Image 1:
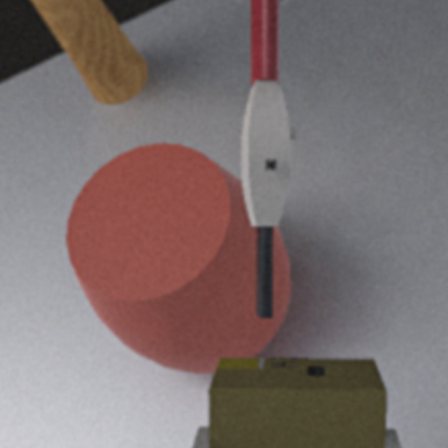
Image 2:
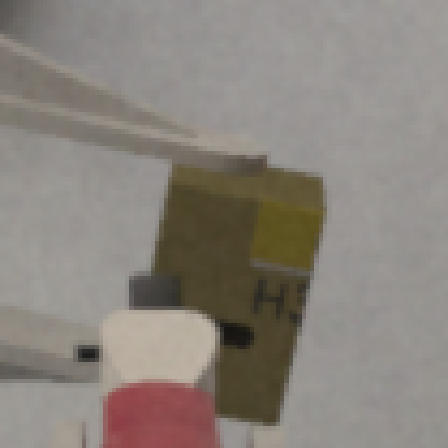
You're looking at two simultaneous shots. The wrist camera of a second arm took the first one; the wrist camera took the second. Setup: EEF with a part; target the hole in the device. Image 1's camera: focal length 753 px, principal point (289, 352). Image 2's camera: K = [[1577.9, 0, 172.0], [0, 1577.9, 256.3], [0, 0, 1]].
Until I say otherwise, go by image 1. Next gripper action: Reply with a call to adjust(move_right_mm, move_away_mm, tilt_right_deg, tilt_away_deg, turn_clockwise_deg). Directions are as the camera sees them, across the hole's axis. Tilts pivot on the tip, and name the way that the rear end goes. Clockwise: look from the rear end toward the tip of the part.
adjust(7.6, 8.6, 0, -5, 9)
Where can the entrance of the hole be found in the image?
(315, 370)
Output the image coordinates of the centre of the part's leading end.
(264, 316)
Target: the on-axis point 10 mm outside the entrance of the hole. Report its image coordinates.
(317, 307)
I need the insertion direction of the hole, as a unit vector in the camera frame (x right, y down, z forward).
[-0.01, 0.97, 0.26]
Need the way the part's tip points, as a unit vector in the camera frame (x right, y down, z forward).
[-0.01, 0.98, 0.17]
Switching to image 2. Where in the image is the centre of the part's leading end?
(155, 282)
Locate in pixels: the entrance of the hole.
(226, 333)
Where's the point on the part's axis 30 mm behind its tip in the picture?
(159, 396)
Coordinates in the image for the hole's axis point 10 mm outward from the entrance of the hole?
(223, 366)
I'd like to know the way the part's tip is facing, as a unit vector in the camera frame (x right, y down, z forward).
[-0.02, -0.30, 0.95]
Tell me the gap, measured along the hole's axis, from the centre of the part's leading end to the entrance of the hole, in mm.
10 mm
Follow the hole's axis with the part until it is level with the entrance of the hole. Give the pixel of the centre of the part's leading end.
(163, 253)
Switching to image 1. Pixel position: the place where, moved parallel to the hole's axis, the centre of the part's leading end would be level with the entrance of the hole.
(264, 387)
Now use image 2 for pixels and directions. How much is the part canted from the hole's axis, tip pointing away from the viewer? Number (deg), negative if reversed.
0
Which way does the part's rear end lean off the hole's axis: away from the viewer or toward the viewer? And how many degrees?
0°
